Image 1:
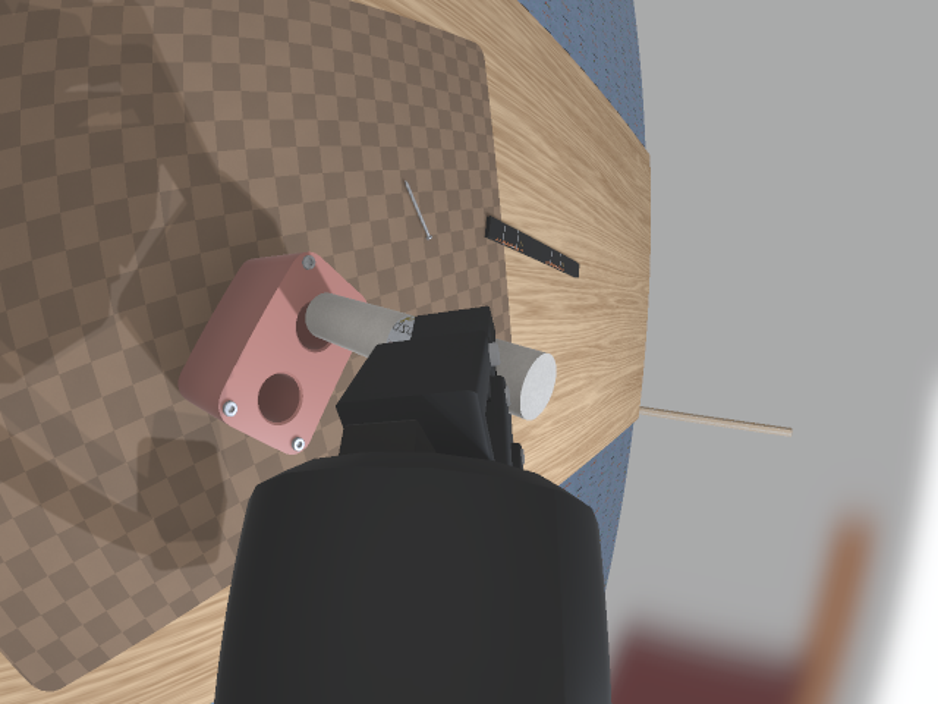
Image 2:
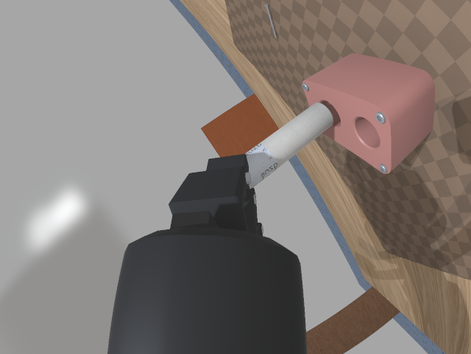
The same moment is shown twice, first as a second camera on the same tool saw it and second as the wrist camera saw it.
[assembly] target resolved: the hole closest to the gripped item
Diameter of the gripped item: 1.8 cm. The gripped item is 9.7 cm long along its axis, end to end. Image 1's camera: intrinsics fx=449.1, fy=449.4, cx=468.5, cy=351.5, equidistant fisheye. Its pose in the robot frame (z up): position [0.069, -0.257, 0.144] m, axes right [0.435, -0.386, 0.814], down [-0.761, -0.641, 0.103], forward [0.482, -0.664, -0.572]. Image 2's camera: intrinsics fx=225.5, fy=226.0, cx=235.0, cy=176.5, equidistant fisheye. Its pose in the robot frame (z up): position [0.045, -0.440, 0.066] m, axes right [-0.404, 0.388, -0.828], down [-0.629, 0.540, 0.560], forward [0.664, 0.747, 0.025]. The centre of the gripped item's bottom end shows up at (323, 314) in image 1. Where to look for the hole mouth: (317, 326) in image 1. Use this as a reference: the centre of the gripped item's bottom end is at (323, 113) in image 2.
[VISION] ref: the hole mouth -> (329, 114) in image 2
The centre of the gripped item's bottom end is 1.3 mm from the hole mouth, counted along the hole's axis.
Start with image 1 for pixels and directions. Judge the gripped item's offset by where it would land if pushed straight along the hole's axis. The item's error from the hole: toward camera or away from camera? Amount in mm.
Away from camera, 1.6 mm.

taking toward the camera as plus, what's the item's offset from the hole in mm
-1.6 mm

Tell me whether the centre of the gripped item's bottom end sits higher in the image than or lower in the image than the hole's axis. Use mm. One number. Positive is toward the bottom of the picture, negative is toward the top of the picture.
-4.6

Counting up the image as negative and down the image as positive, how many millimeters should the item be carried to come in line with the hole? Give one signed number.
+4.6 mm

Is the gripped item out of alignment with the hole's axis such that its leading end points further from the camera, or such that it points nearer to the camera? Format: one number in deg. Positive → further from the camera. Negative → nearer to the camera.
1
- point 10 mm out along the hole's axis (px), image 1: (332, 327)
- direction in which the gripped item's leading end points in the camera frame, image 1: [-0.78, -0.24, 0.58]
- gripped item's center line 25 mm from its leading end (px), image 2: (297, 134)
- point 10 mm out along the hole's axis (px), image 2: (318, 122)
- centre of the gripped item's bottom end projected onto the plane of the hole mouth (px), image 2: (325, 112)
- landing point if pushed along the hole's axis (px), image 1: (321, 314)
